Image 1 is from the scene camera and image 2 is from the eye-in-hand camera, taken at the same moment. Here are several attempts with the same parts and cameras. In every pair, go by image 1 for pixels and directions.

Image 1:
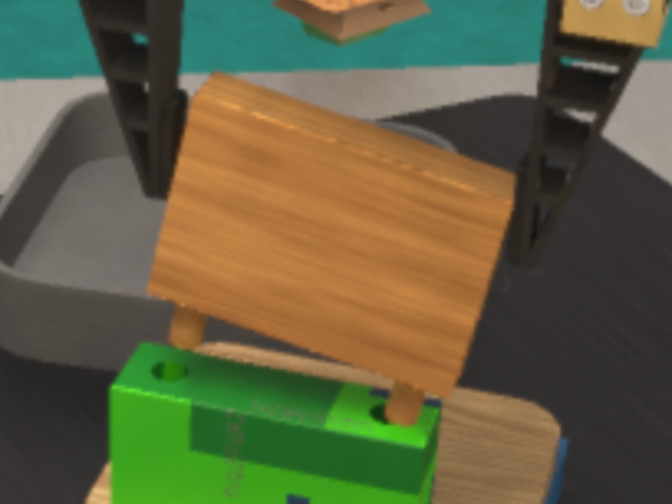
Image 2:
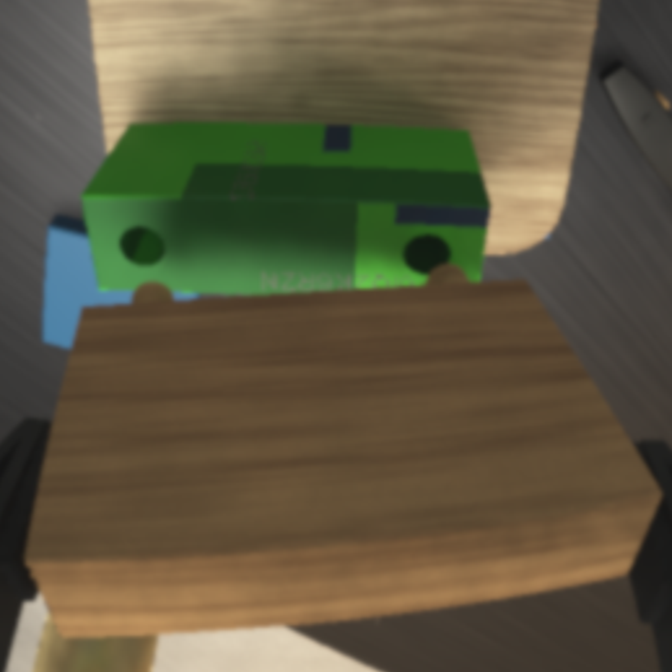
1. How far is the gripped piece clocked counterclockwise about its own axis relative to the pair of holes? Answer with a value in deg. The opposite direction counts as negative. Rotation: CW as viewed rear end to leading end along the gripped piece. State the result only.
0
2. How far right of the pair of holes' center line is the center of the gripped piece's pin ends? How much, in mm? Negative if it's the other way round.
2.6
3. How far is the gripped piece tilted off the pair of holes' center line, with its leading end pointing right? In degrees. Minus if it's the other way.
-11
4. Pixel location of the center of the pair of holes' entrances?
[278, 392]
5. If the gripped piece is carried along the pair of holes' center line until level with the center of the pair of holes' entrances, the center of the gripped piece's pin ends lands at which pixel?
[290, 404]
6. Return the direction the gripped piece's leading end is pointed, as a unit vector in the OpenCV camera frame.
[-0.27, 0.84, 0.47]

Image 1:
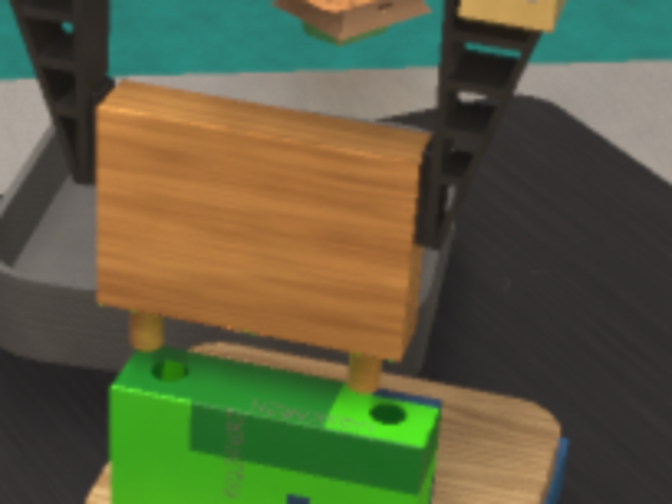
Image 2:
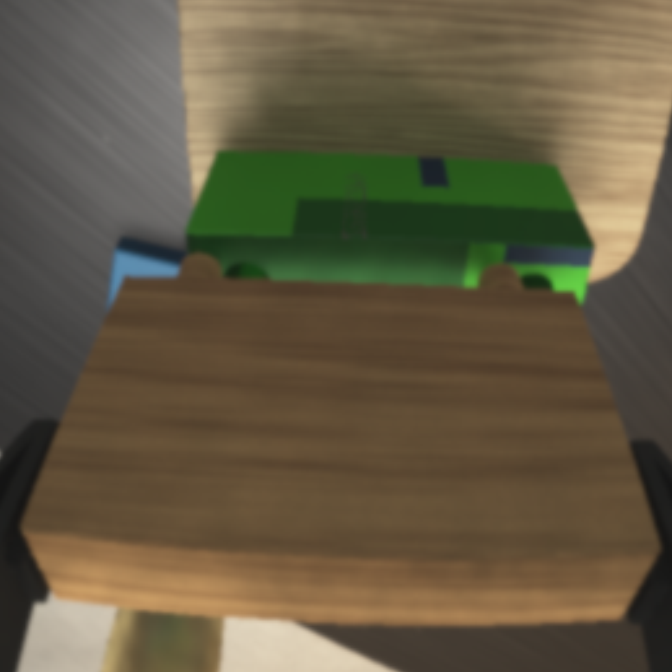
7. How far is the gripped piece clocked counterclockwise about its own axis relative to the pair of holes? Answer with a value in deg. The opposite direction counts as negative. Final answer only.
0
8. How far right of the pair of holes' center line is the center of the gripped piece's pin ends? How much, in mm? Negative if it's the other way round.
-5.3
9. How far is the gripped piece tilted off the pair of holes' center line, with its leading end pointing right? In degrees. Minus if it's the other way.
0
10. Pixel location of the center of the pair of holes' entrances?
[278, 392]
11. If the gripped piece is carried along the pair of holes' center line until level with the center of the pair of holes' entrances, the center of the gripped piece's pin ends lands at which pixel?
[253, 376]
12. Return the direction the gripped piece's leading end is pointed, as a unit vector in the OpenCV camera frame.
[-0.09, 0.85, 0.51]

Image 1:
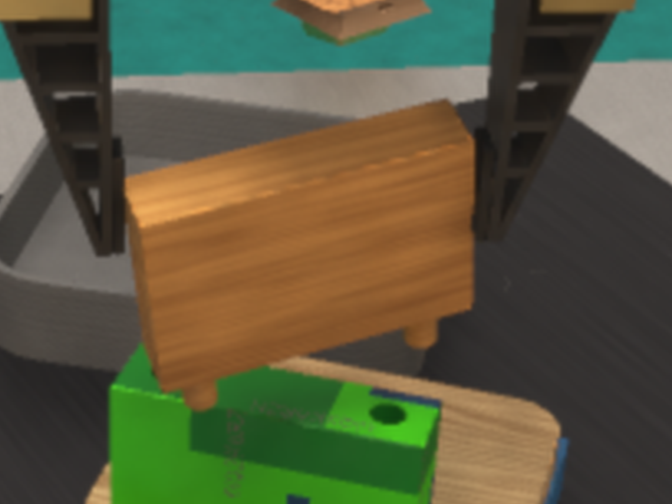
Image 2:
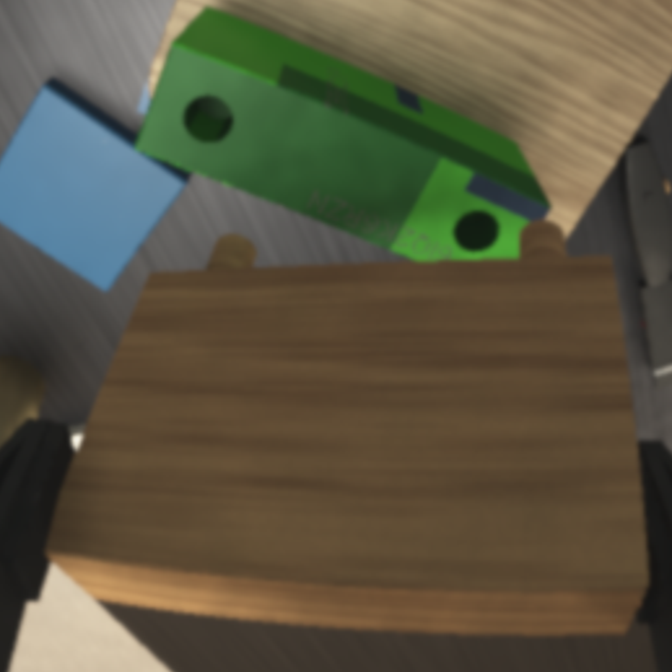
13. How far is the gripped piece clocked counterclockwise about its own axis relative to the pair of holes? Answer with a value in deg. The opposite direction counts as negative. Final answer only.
34
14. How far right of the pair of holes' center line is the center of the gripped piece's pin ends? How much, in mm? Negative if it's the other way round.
6.5
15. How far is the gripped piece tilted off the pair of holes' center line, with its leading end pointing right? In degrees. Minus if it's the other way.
5
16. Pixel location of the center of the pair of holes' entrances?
[278, 392]
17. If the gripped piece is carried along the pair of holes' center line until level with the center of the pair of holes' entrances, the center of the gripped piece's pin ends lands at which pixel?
[309, 408]
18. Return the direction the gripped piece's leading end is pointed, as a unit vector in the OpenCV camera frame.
[-0.01, 0.69, 0.72]
